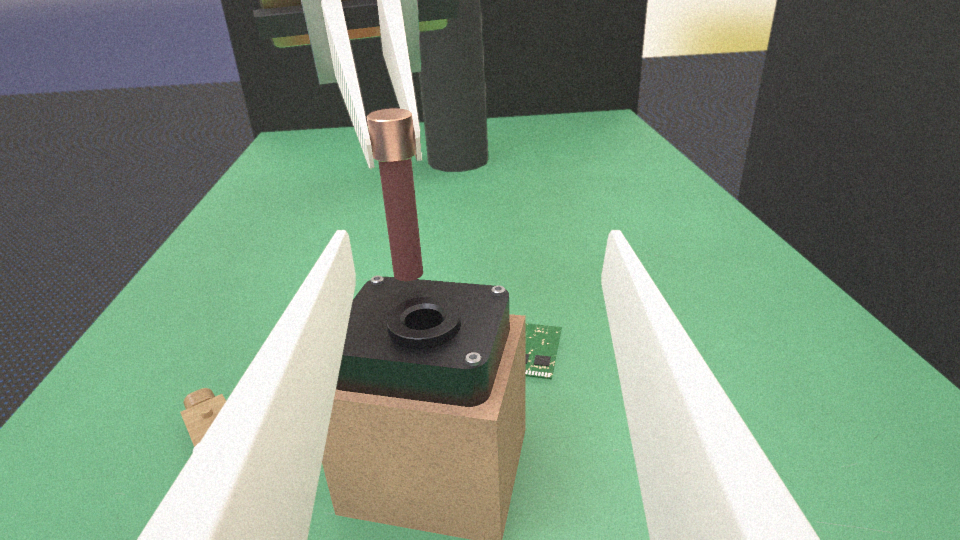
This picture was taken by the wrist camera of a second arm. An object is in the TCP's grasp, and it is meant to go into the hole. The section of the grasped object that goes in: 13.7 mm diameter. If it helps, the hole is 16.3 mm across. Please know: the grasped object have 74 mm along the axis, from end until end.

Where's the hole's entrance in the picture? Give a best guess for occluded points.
(423, 316)
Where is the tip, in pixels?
(408, 273)
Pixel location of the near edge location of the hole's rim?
(424, 327)
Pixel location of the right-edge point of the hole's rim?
(442, 313)
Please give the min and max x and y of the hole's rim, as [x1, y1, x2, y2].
[403, 305, 442, 327]
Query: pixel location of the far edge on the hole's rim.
(421, 305)
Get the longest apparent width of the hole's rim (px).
39 px
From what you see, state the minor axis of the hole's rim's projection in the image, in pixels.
22 px
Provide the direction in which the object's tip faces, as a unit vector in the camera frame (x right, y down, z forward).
[0.04, 0.87, 0.50]
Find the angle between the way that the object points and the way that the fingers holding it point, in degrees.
64 degrees
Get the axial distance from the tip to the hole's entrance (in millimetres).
4 mm
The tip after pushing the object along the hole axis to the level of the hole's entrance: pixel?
(409, 280)
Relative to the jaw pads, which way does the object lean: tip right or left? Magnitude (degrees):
left, 2 degrees
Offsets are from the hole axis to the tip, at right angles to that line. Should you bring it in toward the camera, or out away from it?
In toward the camera
